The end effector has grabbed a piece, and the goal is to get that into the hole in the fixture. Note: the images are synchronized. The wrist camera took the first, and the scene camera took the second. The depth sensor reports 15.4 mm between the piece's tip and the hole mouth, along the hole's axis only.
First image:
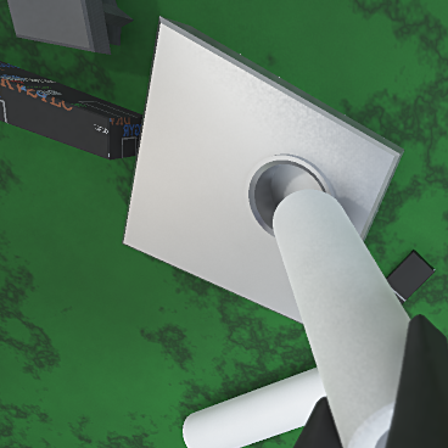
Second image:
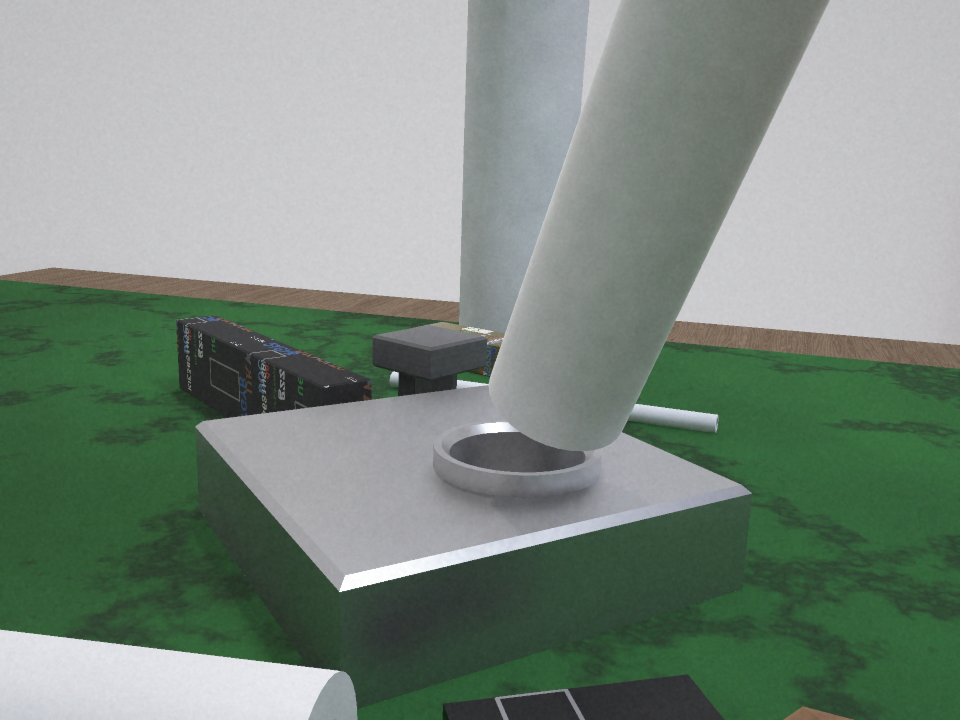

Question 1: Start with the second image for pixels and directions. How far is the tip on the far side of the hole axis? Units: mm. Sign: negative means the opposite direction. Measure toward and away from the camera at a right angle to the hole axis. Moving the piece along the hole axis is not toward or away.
-12.1
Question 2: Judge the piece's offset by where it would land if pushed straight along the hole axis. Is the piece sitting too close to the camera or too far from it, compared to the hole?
Too close
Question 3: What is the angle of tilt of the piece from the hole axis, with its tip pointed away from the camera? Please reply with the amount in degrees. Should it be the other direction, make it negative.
23
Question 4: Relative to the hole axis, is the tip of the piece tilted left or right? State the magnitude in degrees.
left, 15°
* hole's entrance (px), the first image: [289, 203]
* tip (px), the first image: [311, 225]
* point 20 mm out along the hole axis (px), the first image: [274, 212]
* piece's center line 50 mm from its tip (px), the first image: [337, 282]
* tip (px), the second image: [557, 400]
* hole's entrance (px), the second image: [517, 445]
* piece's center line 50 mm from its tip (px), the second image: [634, 212]
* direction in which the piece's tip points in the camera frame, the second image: [-0.25, 0.77, 0.59]
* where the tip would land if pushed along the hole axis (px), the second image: [553, 463]
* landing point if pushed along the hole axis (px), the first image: [319, 218]
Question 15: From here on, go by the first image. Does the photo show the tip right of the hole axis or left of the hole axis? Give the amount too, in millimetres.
right, 13.4 mm
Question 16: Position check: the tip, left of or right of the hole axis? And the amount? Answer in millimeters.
right, 13.4 mm
